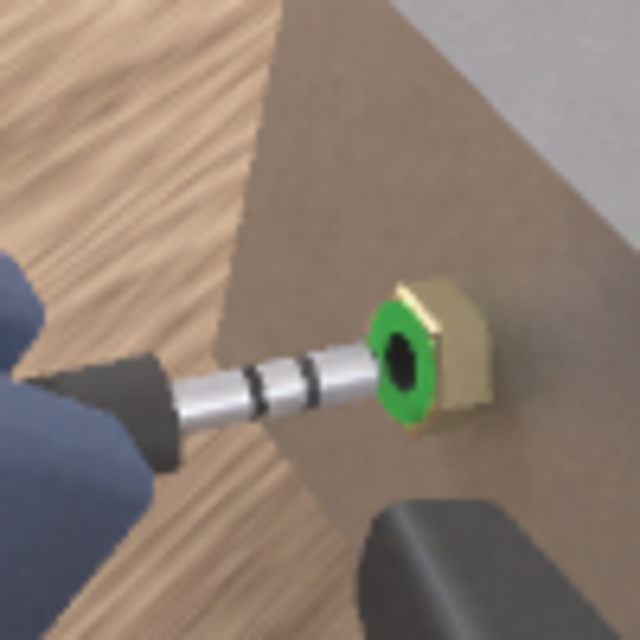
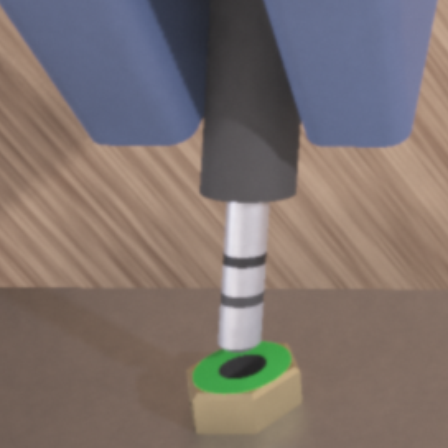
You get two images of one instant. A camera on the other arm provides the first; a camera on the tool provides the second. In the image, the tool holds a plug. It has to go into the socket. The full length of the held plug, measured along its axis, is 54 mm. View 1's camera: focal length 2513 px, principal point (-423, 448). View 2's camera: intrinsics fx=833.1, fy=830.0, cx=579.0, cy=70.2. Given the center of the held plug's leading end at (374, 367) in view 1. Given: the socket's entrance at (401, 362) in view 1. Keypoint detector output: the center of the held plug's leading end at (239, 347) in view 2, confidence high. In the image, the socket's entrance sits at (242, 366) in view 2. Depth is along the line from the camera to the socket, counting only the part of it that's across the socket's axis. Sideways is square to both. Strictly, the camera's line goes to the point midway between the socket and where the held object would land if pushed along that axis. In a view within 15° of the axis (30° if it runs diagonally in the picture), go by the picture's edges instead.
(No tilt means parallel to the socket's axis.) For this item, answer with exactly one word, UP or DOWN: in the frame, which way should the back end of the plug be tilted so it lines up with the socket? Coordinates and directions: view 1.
UP
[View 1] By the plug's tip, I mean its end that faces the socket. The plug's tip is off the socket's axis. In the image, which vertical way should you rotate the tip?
Down
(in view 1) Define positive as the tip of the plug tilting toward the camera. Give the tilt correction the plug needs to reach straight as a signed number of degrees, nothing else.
-9
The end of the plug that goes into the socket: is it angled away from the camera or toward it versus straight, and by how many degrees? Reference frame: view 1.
Toward the camera, 9°
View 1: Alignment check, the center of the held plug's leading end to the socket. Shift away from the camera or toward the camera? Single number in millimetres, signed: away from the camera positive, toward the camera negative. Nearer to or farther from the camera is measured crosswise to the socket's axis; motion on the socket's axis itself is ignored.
0.1
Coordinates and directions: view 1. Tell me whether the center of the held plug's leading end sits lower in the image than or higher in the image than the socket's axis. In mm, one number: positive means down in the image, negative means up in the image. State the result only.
0.1
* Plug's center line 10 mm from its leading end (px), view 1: (222, 399)
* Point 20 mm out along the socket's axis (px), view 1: (110, 406)
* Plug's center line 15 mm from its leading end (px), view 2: (249, 180)
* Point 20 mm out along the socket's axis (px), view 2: (223, 153)
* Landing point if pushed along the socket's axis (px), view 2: (241, 366)
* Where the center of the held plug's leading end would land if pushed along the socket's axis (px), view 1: (402, 363)
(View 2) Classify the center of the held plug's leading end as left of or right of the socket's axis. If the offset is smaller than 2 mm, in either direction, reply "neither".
neither
